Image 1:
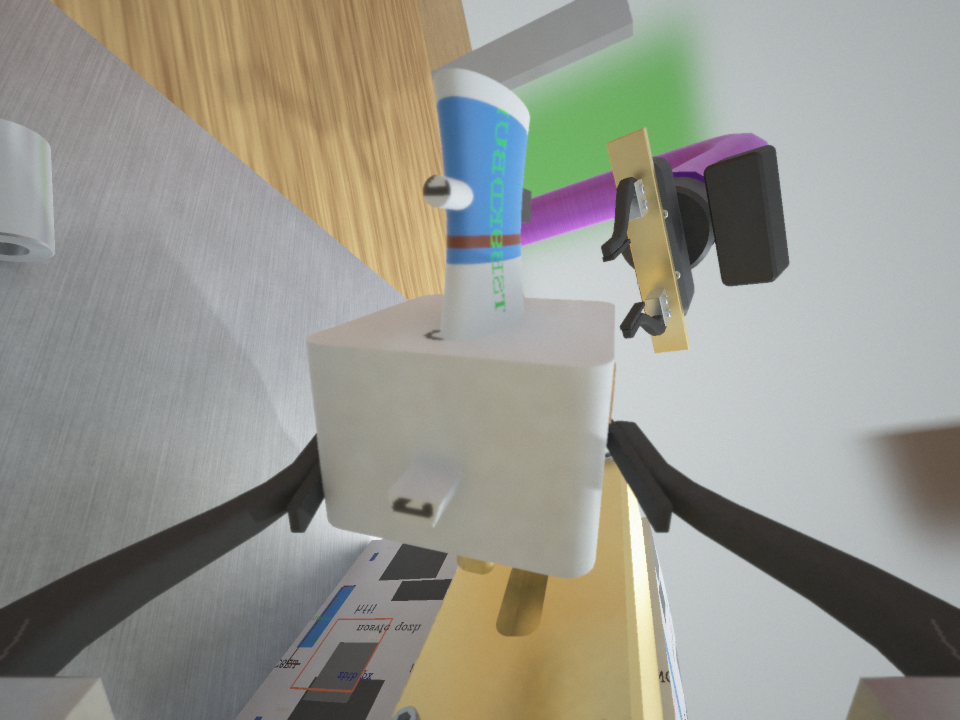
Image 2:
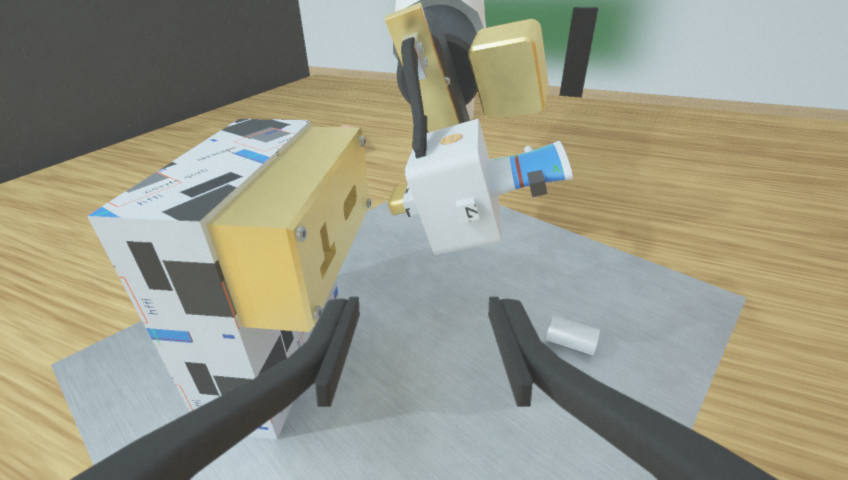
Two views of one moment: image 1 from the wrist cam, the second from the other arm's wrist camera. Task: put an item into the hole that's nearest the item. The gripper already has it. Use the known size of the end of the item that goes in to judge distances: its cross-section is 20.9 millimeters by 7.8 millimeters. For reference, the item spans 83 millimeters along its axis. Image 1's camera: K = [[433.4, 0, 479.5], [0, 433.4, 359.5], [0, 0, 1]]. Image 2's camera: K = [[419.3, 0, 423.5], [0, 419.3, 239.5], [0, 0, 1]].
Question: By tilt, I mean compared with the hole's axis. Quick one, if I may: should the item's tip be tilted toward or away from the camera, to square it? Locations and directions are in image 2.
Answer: Toward
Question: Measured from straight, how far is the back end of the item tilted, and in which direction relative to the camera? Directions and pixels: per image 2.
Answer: 8°, toward the camera
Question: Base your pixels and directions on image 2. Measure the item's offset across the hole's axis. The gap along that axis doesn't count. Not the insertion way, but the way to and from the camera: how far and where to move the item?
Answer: 6.4 mm closer to the camera
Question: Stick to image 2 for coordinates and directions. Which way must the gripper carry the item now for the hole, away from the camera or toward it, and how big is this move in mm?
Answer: Toward the camera, 6.4 mm.
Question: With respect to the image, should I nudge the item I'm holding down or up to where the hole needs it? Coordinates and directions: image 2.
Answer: down
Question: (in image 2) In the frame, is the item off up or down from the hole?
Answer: up
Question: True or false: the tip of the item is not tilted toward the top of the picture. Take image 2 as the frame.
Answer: True
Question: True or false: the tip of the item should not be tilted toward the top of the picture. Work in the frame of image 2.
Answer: False
